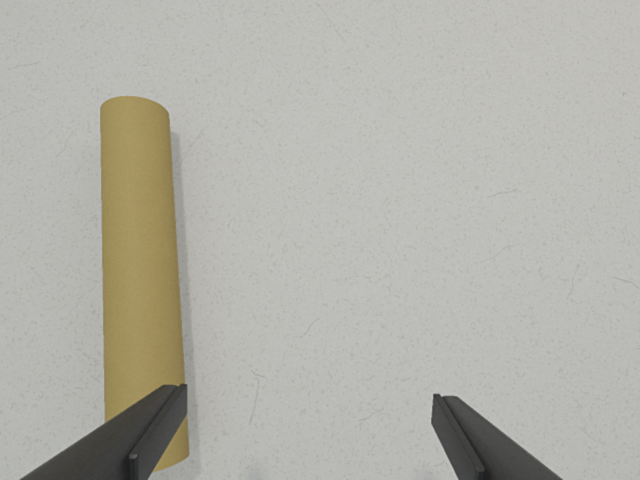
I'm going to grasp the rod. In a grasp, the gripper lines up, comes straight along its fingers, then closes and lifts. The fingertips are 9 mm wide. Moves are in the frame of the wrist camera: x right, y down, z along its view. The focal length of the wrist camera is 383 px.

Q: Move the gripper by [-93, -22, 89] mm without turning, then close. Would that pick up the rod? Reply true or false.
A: true

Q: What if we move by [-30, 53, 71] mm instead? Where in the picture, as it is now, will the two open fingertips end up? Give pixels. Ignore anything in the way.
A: [177, 447] and [326, 452]

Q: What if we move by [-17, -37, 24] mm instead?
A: [163, 265] and [364, 273]
